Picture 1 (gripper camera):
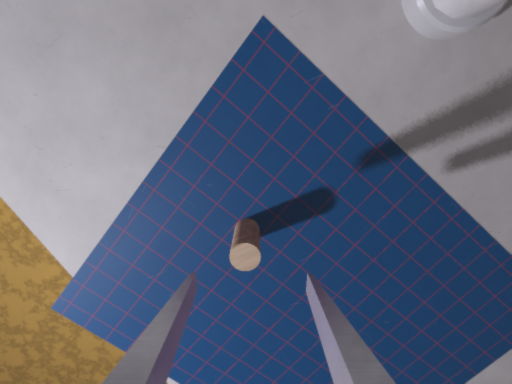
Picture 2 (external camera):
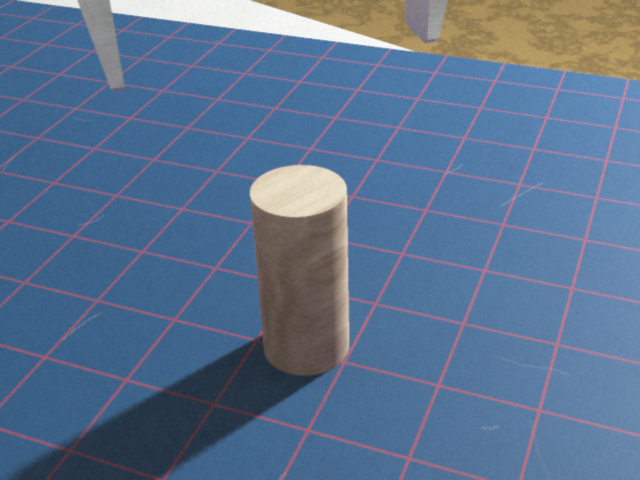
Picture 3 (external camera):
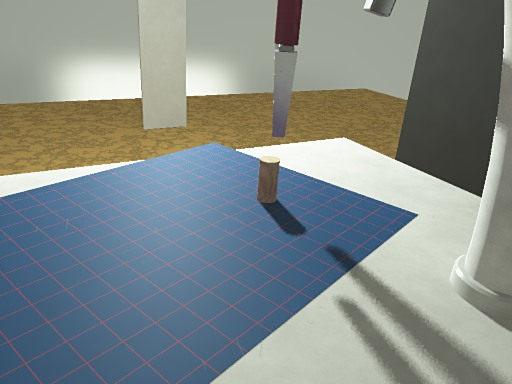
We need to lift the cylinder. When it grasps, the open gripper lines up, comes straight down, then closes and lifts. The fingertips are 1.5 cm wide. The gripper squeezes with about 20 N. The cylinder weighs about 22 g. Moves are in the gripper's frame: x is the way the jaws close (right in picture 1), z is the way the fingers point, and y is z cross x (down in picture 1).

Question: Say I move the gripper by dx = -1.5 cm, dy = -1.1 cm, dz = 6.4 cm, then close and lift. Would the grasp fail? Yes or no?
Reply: Yes

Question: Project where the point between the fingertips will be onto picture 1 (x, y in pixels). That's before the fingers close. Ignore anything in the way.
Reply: (237, 229)

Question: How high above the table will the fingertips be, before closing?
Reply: 4.2 cm
